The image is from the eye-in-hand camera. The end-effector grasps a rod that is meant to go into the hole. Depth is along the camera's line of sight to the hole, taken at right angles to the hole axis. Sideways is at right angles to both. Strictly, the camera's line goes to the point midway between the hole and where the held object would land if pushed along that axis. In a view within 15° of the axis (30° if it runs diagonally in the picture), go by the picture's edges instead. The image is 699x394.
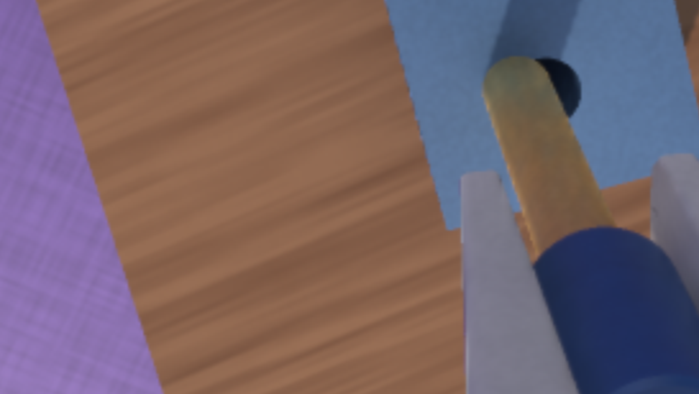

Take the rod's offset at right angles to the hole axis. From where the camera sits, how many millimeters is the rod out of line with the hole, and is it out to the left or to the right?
2 mm, to the left
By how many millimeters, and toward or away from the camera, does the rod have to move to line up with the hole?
2 mm away from the camera.
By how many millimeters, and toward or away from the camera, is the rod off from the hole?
2 mm toward the camera.
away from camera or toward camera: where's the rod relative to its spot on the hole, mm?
toward camera, 2 mm
